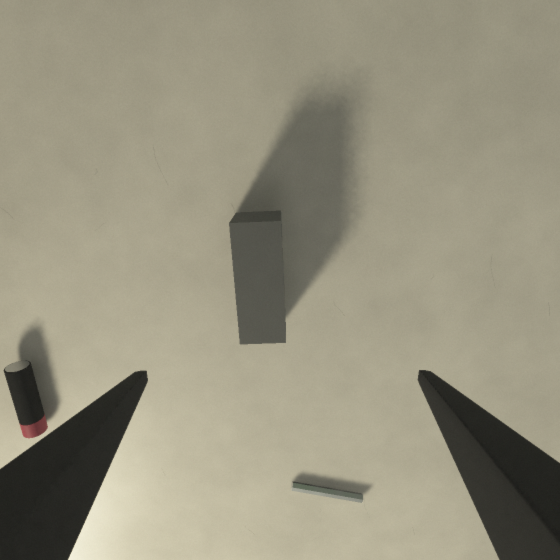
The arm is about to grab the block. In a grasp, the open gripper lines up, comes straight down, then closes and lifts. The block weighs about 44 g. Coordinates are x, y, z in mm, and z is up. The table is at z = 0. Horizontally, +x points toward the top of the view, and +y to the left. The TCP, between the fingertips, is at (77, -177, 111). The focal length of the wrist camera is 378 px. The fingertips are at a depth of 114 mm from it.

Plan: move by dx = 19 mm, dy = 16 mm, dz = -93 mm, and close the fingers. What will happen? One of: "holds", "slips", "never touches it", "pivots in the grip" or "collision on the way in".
holds

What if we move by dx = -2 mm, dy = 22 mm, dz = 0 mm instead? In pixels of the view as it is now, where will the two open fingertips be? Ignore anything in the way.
(76, 381) and (344, 380)

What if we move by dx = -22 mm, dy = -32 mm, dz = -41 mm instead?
(261, 364) and (455, 363)
